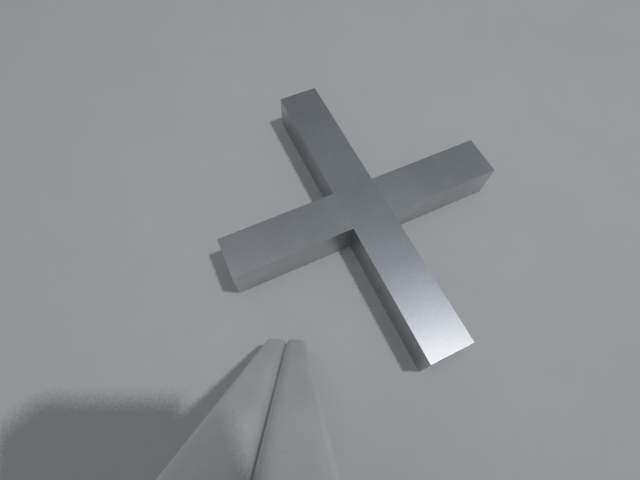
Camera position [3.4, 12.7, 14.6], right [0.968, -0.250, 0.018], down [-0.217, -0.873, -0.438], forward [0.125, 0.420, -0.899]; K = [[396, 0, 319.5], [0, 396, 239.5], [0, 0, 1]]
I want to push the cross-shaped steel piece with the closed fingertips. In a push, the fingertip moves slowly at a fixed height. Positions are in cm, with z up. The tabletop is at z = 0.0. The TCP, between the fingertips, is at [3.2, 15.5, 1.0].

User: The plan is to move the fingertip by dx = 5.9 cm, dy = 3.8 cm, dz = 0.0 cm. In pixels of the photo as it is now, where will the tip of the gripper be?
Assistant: [410, 214]

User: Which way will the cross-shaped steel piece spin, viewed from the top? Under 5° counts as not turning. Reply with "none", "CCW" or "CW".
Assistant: CCW
